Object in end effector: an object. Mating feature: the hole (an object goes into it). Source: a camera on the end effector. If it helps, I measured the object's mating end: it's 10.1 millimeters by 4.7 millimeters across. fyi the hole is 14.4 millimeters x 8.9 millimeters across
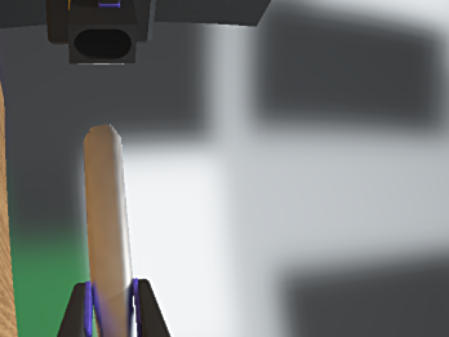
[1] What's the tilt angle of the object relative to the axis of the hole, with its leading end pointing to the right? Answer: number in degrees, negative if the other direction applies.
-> -1
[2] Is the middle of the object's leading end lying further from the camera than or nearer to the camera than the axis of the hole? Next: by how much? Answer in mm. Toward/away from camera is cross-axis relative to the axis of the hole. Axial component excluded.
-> 20.6 mm further
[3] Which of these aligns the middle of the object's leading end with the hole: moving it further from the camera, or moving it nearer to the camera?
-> Nearer
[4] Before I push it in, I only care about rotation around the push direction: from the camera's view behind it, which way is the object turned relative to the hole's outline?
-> Counterclockwise
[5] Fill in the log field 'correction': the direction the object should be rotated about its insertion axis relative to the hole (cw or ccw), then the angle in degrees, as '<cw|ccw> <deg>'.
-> cw 15
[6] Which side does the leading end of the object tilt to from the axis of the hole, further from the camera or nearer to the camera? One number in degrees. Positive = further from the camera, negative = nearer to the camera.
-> -18
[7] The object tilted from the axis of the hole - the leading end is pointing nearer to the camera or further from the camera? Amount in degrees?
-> 18° nearer
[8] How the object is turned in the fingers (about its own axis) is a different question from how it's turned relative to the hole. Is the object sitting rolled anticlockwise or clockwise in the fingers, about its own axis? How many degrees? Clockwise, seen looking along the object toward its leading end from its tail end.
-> 10° anticlockwise
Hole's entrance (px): [102, 44]
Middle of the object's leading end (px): [101, 128]
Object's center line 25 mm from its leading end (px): [106, 215]
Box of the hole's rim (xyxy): [73, 28, 131, 59]
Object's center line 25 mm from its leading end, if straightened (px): [104, 198]
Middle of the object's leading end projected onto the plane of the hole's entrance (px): [100, 108]
